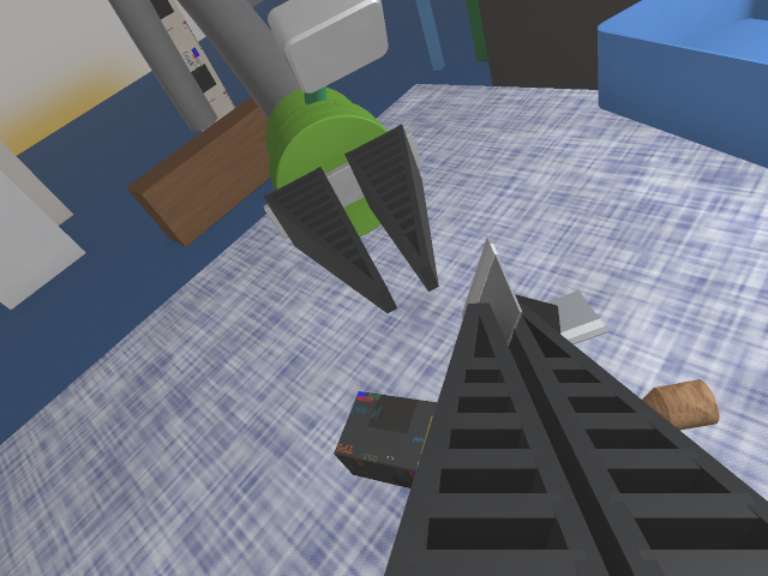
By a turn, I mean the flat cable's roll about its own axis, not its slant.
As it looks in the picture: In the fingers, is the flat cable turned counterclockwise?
No

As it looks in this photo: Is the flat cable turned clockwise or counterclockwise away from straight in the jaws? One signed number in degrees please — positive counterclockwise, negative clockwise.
-10

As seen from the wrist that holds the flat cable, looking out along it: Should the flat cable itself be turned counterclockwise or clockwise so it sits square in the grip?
Counterclockwise
